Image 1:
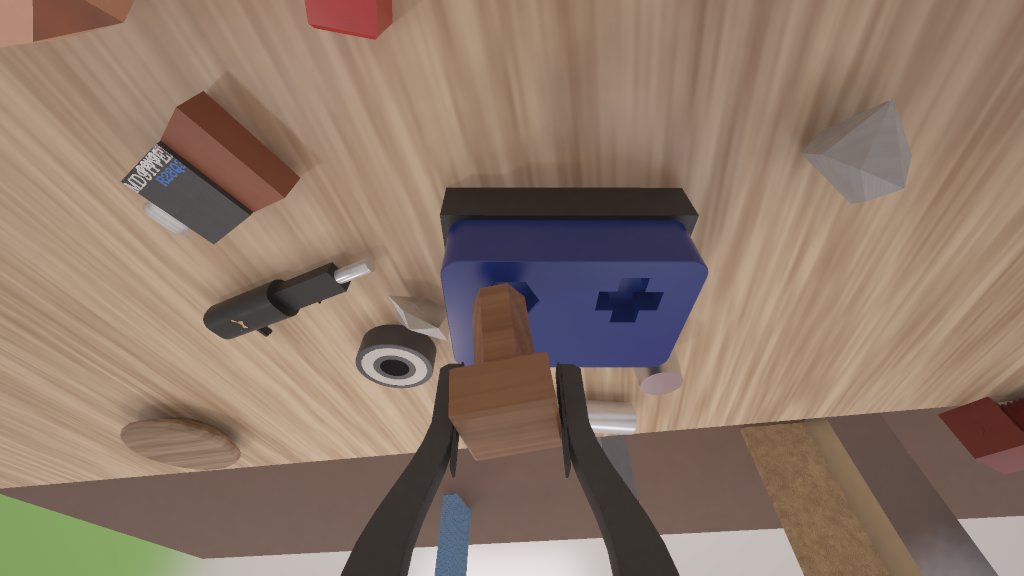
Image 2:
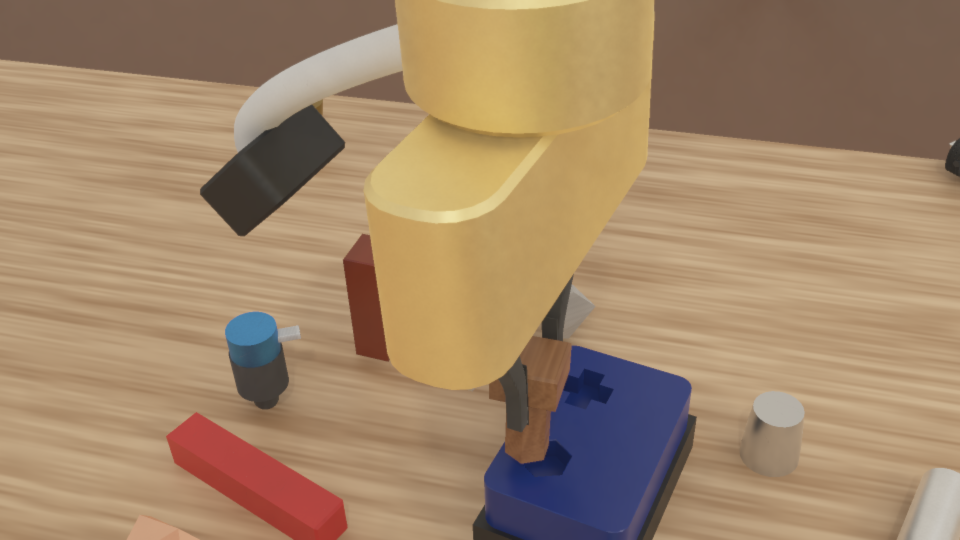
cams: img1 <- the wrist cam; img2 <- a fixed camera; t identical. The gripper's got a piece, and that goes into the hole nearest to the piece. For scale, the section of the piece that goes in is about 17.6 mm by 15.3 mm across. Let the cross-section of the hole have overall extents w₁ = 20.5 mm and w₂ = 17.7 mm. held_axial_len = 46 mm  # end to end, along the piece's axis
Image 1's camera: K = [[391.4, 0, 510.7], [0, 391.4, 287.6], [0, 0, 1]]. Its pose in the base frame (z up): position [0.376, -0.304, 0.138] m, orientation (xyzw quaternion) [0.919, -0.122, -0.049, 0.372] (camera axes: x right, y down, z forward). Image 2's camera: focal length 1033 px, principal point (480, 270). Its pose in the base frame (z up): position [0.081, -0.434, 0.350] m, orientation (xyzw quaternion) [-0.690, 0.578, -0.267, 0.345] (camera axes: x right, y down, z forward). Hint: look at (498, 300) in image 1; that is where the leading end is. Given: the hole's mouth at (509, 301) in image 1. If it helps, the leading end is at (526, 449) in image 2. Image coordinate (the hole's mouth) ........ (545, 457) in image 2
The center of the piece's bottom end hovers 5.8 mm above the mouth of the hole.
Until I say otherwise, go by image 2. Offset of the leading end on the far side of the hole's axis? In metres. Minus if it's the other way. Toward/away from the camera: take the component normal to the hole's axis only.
-0.0010
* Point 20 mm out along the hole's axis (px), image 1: (509, 347)
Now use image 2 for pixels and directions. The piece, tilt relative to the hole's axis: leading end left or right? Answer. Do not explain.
Left
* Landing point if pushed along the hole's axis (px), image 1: (498, 288)
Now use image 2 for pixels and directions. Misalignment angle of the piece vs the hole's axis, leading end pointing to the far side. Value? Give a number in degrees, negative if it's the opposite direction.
-5.1
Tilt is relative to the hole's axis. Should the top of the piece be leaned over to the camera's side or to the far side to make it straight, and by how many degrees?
To the camera's side, 5.1 degrees.
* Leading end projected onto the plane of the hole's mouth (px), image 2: (526, 459)
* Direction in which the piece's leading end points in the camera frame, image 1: [-0.10, -0.69, 0.72]
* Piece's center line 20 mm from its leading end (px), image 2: (528, 410)
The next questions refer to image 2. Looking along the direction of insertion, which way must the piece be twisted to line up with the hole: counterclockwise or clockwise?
clockwise
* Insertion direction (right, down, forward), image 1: [0.00, -0.70, 0.72]
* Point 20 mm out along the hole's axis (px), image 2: (545, 422)
